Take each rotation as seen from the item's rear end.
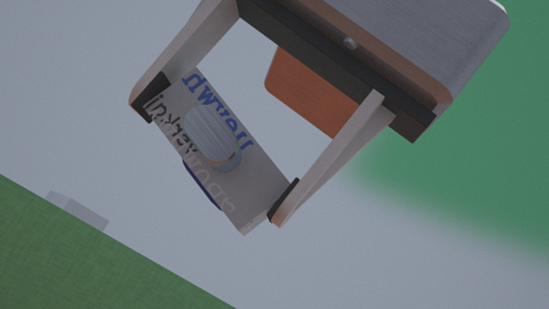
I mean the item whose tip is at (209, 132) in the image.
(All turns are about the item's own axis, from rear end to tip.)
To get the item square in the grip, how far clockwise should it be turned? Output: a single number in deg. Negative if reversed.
+13
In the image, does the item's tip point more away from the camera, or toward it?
Toward
